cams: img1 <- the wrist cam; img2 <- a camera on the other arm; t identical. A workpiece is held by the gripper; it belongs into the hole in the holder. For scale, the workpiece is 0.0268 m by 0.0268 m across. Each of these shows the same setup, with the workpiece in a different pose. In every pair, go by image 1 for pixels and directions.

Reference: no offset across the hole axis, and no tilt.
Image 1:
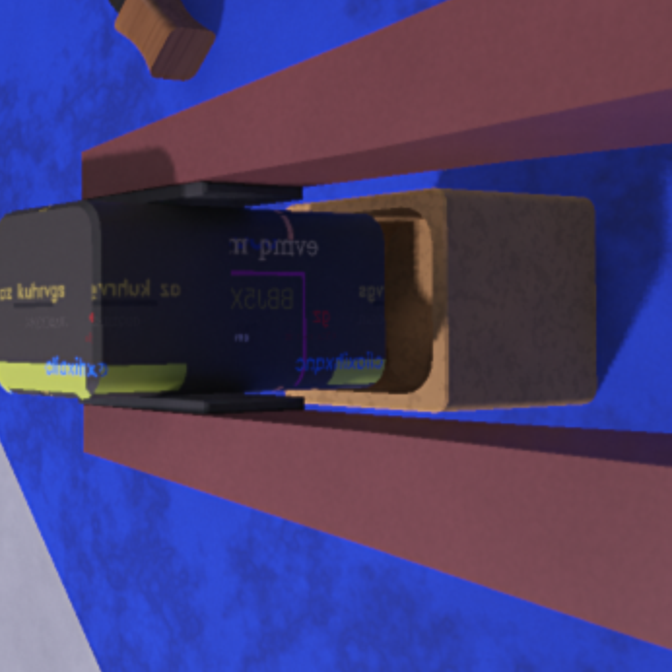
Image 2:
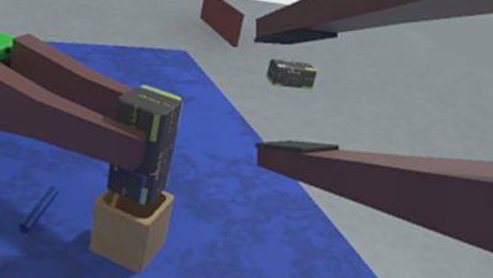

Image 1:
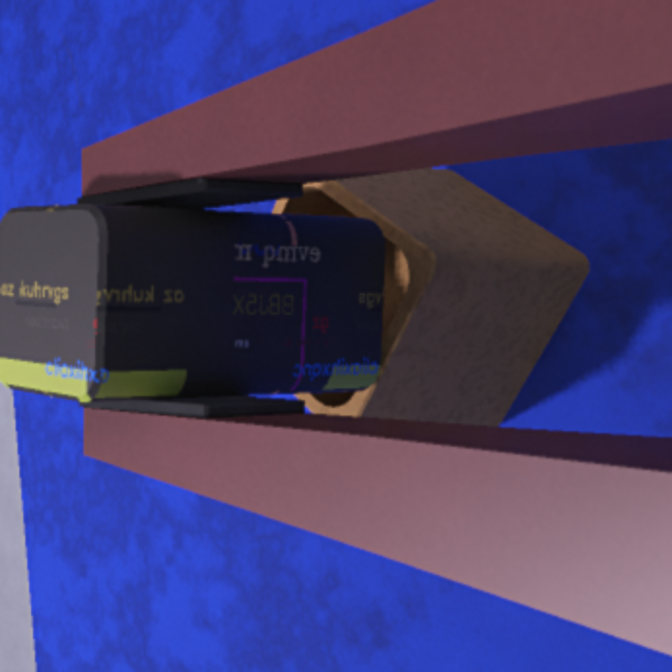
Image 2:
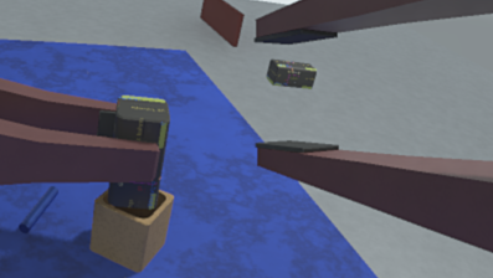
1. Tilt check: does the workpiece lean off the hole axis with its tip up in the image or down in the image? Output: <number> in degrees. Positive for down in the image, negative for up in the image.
0

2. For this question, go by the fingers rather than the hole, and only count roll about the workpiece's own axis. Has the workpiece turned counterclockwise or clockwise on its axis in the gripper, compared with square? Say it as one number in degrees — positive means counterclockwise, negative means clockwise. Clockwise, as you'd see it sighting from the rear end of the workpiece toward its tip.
-4

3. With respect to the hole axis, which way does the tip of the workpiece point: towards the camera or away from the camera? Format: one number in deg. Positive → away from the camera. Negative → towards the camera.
+1
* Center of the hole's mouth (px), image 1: (319, 295)
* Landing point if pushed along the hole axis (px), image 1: (328, 302)
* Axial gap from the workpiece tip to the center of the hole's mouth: 1.9 mm

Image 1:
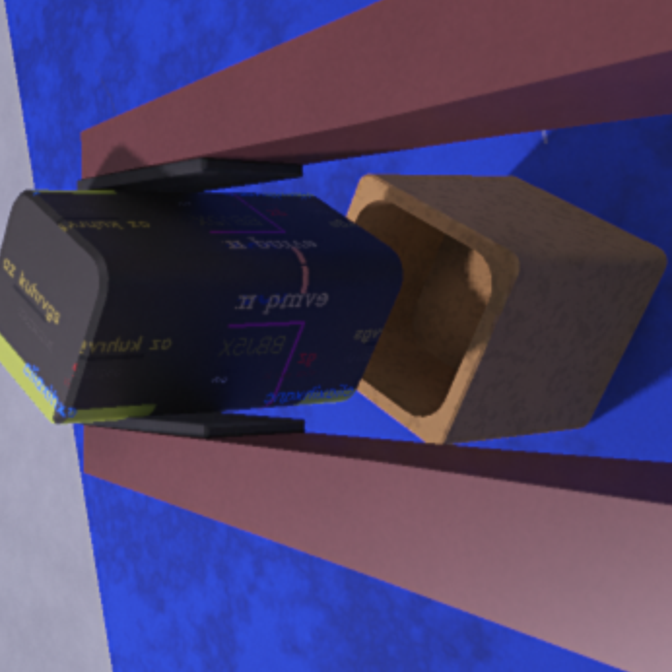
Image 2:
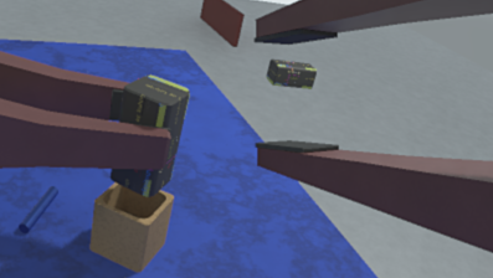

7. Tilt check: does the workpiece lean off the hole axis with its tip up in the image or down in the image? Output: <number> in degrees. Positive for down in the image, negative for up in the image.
+1

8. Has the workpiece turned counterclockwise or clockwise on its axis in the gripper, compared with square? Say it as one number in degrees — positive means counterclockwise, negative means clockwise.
-31

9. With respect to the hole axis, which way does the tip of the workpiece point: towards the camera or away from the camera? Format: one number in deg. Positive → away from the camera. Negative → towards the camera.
-1
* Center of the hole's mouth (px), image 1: (398, 307)
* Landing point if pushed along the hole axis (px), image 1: (392, 293)
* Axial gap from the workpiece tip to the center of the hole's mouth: 14.8 mm

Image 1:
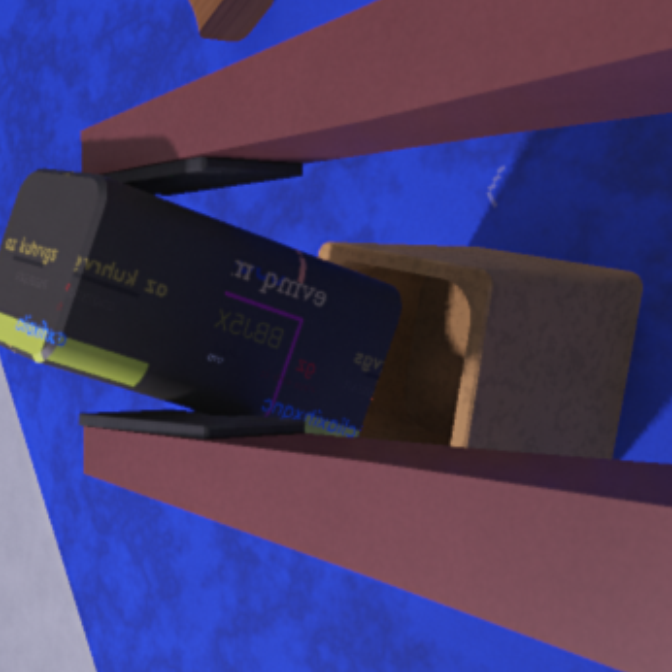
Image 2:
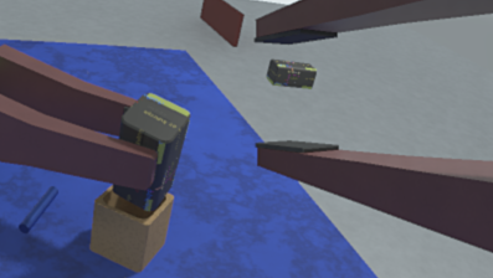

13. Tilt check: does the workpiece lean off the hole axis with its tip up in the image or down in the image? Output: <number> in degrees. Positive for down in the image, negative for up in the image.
+16

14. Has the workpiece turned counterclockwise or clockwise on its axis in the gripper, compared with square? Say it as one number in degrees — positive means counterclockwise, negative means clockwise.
-10

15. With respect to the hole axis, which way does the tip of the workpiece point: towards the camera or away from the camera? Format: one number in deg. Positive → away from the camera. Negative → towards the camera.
-4
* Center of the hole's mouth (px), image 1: (383, 361)
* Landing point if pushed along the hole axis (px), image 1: (367, 357)
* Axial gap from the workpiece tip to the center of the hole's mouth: 9.2 mm

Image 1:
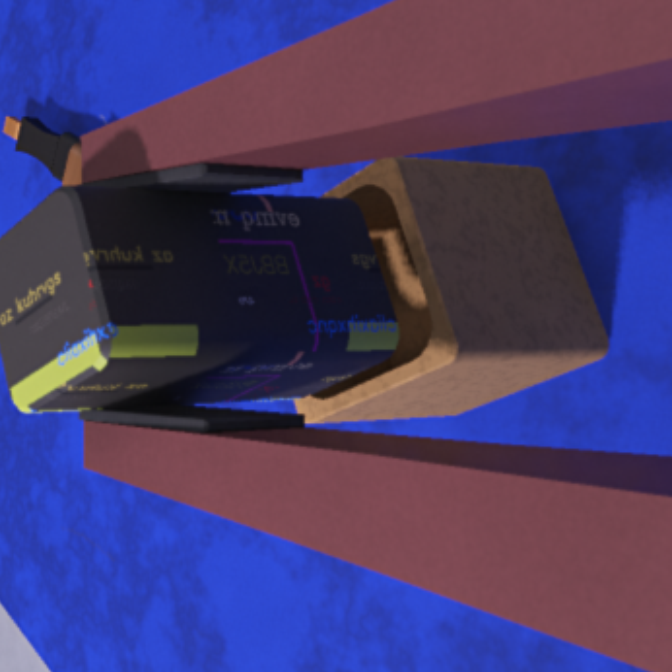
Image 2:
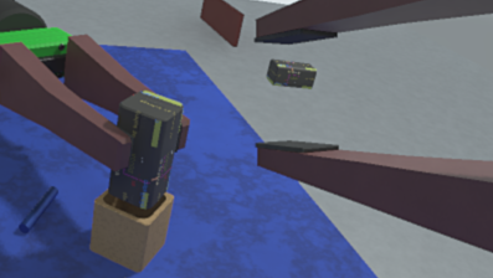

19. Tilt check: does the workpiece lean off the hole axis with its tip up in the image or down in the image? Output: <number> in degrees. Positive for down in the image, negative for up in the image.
0

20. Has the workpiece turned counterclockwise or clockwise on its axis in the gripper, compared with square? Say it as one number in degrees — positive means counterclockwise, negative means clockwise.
+21

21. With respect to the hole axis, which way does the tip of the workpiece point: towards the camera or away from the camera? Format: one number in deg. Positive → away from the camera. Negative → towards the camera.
0
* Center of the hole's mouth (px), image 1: (343, 294)
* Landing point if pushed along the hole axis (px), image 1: (343, 300)
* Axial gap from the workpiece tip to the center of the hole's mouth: 4.5 mm
